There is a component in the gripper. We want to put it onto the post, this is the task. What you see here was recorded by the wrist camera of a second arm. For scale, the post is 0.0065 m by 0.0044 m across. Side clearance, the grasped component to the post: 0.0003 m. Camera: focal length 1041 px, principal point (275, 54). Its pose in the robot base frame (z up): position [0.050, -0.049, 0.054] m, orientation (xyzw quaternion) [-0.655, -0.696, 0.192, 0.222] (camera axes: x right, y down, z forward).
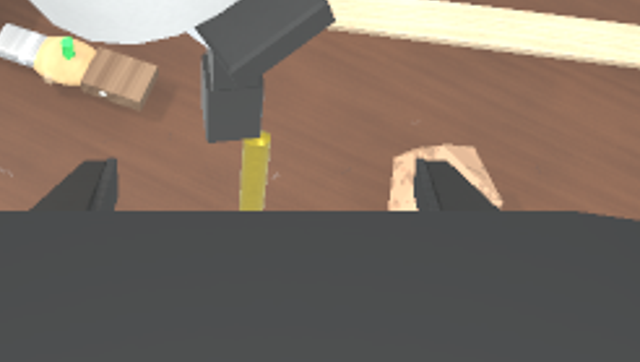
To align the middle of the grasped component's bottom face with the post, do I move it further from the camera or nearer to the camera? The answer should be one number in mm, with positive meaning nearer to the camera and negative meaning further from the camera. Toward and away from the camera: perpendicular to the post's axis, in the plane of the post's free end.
-0.7
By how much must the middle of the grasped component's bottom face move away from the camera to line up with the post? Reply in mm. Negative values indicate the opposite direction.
0.7
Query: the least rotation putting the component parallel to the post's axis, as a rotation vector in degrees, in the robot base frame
[0, 3, 0]
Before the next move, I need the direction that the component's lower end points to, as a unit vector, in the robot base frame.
[0.05, 0.01, -1.00]
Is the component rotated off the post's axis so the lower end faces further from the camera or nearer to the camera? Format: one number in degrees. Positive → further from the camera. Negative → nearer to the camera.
-3.1
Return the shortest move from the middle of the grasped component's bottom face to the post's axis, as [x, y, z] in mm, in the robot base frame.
[-0.7, 6.2, 0.0]
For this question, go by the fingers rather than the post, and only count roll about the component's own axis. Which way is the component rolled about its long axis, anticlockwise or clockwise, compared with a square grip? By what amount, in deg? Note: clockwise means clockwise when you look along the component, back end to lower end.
Clockwise, 25.0°
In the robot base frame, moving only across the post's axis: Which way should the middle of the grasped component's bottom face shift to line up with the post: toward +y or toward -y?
+y
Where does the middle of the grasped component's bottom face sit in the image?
(231, 122)
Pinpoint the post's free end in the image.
(257, 135)
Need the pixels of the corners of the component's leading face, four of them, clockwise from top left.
(201, 106), (254, 101), (261, 138), (206, 144)
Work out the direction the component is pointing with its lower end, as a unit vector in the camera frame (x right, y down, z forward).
[-0.05, 0.60, 0.80]
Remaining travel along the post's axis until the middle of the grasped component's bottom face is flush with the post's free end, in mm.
6.5 mm
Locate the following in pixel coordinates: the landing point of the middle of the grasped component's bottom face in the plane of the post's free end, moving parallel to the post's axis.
(230, 136)
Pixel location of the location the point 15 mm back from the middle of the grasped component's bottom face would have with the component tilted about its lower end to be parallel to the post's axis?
(232, 87)
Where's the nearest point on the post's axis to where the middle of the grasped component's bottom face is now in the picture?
(258, 121)
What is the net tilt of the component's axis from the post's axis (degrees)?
3.1°
